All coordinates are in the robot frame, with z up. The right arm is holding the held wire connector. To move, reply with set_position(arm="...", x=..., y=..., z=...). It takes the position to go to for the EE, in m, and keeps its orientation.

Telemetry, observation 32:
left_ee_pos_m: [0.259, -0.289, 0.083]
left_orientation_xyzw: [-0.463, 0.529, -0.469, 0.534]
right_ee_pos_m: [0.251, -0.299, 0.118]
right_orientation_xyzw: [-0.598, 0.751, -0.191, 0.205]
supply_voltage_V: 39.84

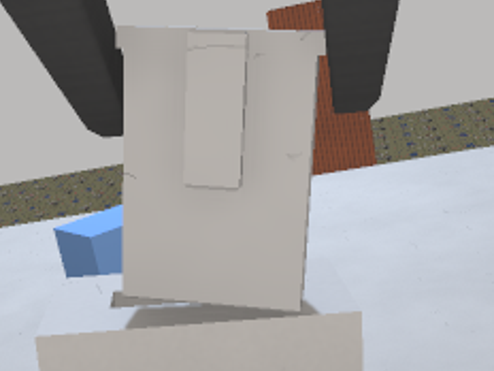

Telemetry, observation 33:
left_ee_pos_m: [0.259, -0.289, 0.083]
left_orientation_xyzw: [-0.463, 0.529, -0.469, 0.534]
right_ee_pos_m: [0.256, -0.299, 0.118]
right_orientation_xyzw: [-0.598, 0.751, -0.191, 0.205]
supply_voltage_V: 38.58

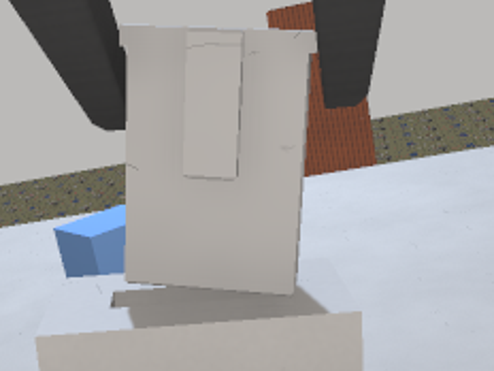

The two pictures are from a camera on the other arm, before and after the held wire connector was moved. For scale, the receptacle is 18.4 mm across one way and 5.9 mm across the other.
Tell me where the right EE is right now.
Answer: [0.256, -0.299, 0.118]
